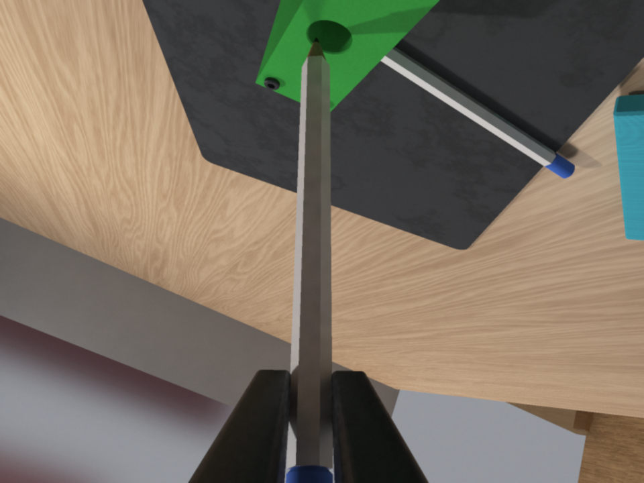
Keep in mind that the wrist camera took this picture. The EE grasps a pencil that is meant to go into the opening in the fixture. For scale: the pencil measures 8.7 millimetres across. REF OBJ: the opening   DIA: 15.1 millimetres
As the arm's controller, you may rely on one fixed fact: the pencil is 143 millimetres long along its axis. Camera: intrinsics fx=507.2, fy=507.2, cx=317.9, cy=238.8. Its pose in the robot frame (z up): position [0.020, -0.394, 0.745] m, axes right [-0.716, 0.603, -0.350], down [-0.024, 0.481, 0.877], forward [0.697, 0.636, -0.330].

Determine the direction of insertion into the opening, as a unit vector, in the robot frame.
[0.06, -0.13, -0.99]
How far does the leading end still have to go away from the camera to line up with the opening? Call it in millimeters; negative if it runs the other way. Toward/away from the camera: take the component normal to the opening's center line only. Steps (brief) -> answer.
Leading end at (316, 38), opening at (329, 37)
Gap along the axis ≈ 1.2 mm
Pushed straight in, it lands at (317, 35)
Its miss has a component of 1.7 px farther from the camera
Scale that way ≈ 2.02 px/mm
Offset = 1.7 / 2.02 = 0.8 mm
Answer: -0.8
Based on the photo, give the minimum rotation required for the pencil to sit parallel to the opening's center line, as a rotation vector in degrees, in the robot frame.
[-4, 19, -3]
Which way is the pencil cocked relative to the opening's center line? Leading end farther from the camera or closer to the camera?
farther
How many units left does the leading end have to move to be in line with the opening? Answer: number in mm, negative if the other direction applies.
-4.2
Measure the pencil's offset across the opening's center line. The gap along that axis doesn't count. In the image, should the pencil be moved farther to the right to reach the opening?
Yes
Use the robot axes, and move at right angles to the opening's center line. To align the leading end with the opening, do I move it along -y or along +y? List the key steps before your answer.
Move right ≈ 4.2 mm, along [-0.63, 0.77, -0.14]
Move farther from the camera ≈ -0.8 mm, along [0.78, 0.63, -0.03]
y: 4.2 × 0.77 + -0.8 × 0.63 = 2.7 mm
Answer: +y
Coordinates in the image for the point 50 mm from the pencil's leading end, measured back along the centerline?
(314, 153)
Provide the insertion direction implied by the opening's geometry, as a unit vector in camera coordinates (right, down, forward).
[0.22, -0.93, 0.29]
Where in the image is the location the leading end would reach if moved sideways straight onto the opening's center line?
(328, 40)
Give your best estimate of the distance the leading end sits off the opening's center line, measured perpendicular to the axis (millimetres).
4.2 mm
